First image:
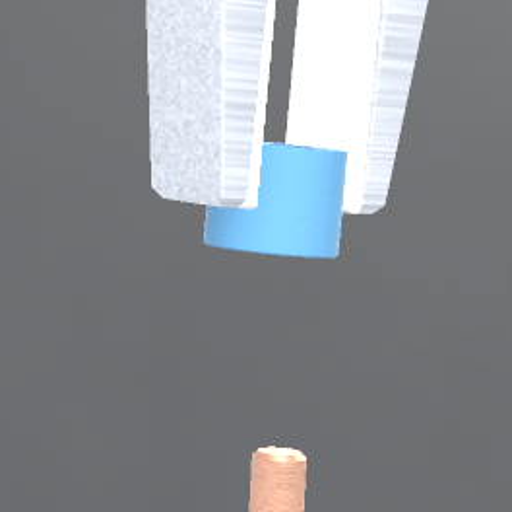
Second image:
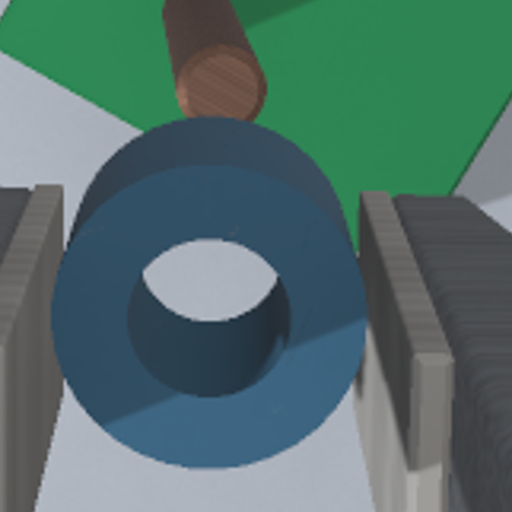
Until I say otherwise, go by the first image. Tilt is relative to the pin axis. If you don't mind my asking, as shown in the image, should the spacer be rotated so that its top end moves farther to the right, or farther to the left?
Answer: Its top end should move 3° farther to the left.

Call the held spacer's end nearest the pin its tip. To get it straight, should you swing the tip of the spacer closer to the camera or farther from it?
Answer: farther

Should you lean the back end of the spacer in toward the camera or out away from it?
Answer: toward

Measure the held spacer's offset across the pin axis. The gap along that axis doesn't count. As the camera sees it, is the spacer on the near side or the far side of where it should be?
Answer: the far side

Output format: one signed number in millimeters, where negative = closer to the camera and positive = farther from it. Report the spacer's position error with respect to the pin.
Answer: 6.8

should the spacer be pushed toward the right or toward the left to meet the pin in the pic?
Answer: toward the right
